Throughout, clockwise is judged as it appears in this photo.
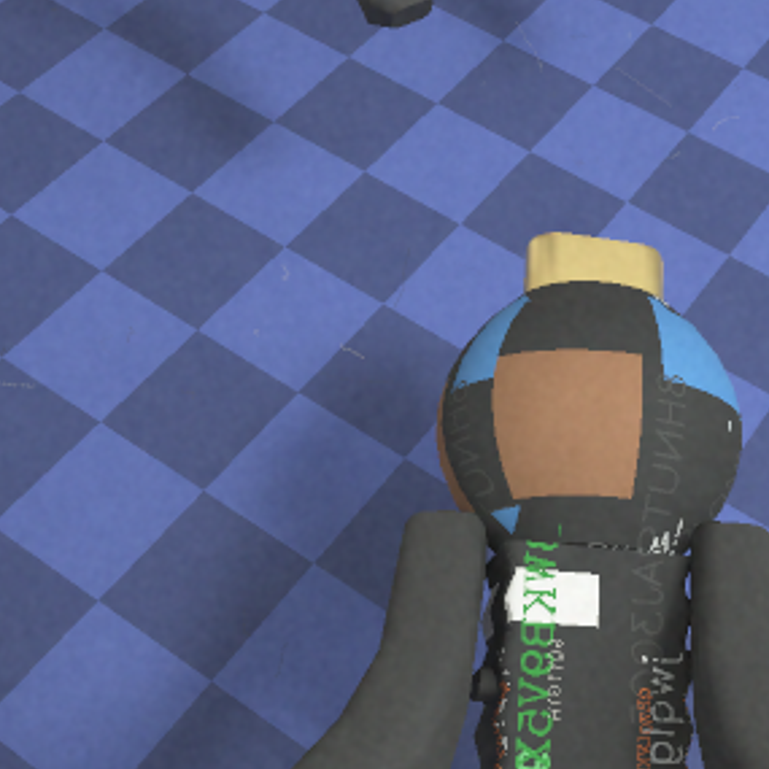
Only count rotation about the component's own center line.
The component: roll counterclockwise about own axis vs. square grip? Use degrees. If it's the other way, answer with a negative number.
-14
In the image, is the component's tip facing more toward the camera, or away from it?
away
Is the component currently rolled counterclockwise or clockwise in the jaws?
clockwise
